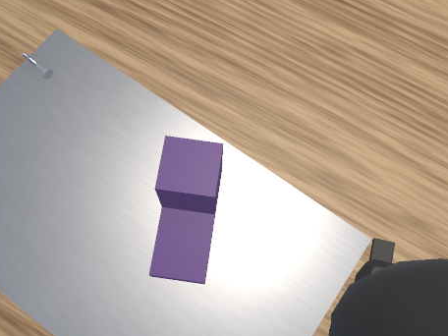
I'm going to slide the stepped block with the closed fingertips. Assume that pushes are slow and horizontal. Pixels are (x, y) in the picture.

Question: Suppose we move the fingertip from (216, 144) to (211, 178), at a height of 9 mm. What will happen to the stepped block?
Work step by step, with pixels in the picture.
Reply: In the picture, it goes mostly down.
The center of mass is at (189, 191). Projected to the push's height, it's at (190, 197).
The push's line passes right of the center of mass.
Pushing down, right of the center of mass, turns it clockwise.
Answer: It slides, and turns clockwise by about 5° (seen from above).
